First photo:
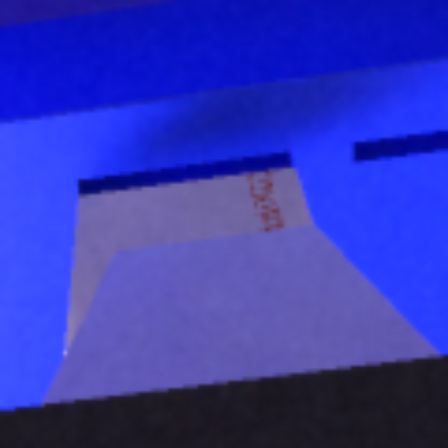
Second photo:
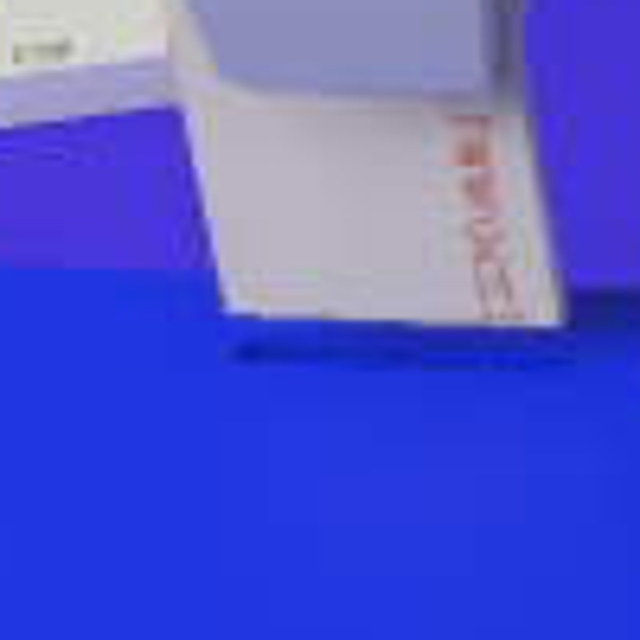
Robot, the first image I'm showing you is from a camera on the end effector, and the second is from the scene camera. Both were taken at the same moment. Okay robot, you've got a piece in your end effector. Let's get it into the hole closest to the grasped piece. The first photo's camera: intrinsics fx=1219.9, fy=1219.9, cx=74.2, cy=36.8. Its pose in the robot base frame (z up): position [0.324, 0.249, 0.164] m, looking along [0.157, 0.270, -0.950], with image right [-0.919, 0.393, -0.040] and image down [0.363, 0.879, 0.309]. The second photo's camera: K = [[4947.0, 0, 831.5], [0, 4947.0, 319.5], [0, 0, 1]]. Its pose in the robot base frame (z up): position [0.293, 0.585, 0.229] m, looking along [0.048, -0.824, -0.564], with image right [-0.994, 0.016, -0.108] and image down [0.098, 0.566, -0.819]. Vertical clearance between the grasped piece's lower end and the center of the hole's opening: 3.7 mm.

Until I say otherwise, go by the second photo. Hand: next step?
It's lined up and straight, so slide it straight in.
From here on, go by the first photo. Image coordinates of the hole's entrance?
x=184, y=175
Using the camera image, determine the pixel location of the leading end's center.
x=187, y=189
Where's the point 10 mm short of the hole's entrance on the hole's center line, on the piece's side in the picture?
x=189, y=215
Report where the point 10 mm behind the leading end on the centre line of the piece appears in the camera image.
x=191, y=231
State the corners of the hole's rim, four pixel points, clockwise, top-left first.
x=76, y=180, x=291, y=151, x=293, y=171, x=80, y=199
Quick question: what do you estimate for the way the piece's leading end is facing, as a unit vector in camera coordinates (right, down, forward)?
[0.04, -0.31, 0.95]
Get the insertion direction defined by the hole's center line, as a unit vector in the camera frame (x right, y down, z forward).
[0.04, -0.31, 0.95]
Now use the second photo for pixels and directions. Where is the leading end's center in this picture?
x=397, y=314
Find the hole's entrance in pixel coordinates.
x=404, y=357
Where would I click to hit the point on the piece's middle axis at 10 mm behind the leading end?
x=373, y=192
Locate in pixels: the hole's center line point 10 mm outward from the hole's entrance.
x=380, y=237
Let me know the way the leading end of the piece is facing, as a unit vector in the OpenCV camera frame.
[0.11, 0.82, 0.56]
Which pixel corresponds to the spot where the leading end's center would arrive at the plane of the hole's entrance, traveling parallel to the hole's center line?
x=405, y=357
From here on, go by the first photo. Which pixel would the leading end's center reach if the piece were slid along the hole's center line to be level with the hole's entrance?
x=185, y=175
